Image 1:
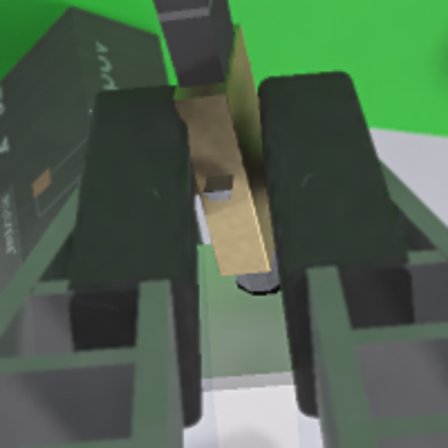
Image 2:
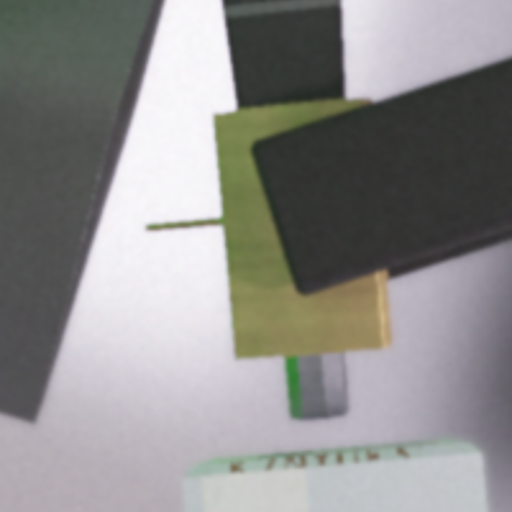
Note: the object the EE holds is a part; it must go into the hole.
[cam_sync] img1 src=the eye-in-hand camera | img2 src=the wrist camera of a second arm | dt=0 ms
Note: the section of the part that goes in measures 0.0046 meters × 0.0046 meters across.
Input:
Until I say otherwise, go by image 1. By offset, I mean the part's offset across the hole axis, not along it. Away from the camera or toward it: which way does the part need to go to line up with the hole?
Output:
away
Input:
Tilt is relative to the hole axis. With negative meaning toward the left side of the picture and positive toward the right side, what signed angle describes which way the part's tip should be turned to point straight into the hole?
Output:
-8°
